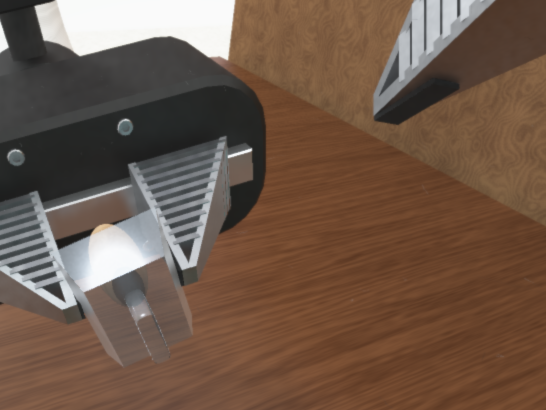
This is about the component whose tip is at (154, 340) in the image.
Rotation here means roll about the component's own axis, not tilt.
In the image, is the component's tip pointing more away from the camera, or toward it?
Toward

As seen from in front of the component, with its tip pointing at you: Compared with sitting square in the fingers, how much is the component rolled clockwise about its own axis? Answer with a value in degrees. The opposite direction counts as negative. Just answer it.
-7.7
